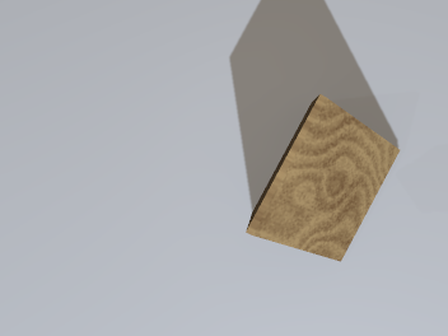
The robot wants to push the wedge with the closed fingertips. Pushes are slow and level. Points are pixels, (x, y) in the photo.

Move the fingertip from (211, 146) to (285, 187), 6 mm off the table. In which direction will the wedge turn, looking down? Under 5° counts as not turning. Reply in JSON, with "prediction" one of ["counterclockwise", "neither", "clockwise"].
{"prediction": "counterclockwise"}
